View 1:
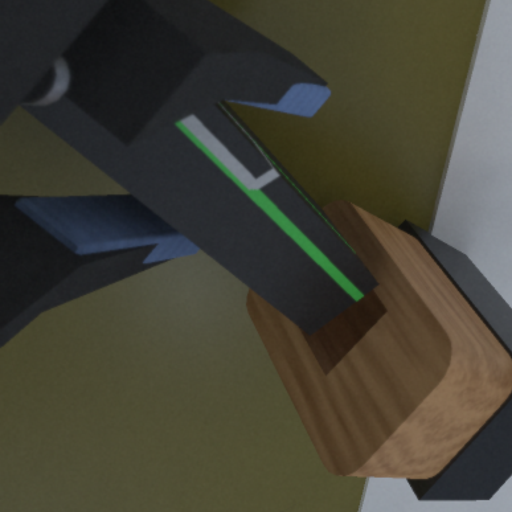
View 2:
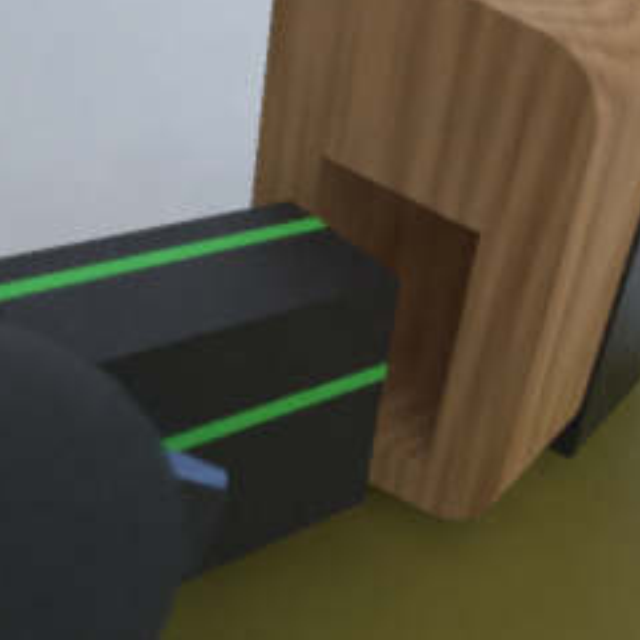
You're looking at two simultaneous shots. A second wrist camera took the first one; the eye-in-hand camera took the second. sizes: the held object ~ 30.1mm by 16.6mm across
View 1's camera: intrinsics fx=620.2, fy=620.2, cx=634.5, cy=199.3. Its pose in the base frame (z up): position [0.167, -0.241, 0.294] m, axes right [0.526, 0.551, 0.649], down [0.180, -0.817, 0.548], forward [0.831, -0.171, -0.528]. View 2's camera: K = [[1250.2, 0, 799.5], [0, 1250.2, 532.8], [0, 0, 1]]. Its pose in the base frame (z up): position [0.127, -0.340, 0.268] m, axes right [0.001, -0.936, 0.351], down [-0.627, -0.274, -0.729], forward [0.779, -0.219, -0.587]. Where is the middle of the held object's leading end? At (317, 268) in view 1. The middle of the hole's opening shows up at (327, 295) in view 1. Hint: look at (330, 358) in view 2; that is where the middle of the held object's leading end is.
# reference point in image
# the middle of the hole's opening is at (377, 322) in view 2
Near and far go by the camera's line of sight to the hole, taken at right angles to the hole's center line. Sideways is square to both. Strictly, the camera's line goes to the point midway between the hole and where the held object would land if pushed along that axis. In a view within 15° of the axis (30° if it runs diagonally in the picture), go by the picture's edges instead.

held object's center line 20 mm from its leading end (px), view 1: (263, 216)
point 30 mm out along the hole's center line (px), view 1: (202, 251)
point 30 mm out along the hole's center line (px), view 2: (200, 448)
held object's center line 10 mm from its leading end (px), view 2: (252, 383)
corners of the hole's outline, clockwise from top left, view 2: (321, 155), (481, 233), (426, 468), (287, 399)
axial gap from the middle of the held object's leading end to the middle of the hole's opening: 3.5 mm
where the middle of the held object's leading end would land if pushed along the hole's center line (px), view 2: (347, 345)
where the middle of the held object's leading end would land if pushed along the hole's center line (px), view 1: (328, 272)
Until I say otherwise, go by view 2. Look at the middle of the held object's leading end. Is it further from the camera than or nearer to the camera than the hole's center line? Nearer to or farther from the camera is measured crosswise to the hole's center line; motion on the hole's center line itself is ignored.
further
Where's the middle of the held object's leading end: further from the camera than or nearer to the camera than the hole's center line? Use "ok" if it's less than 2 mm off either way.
further
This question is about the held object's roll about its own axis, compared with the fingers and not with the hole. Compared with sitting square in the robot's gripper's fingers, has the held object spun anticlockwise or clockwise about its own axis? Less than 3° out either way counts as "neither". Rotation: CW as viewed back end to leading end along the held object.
neither
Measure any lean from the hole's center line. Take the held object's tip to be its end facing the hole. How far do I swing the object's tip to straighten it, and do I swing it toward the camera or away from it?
10°, away from the camera
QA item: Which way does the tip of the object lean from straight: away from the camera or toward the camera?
The tip leans 10° toward the camera.
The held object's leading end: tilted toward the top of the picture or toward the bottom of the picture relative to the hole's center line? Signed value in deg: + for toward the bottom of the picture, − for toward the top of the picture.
14
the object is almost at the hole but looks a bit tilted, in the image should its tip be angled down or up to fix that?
its tip should be angled up.
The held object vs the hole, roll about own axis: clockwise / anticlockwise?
anticlockwise
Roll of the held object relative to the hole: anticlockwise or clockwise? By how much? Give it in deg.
2° anticlockwise
